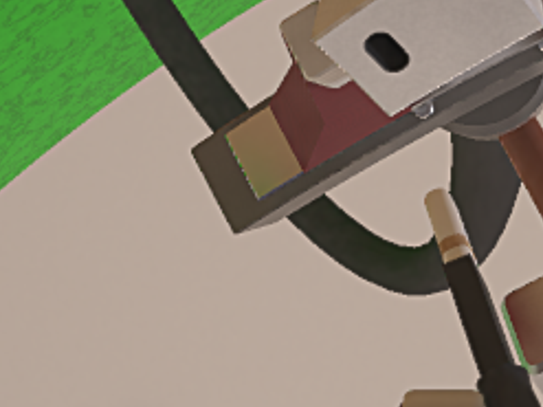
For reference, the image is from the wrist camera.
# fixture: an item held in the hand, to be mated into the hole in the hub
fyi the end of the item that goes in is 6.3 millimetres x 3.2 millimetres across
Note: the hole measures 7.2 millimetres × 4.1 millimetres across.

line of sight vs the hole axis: 34°
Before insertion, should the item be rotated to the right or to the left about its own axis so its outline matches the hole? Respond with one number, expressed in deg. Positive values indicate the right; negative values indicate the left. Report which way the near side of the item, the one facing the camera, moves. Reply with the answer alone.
-19
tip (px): [439, 201]
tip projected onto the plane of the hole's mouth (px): [434, 70]
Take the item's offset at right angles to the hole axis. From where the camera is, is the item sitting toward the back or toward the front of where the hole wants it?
back
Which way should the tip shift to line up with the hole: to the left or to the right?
left
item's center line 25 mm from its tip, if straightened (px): [449, 381]
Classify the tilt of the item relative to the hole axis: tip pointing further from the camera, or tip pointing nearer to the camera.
nearer
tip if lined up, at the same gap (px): [380, 182]
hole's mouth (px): [386, 52]
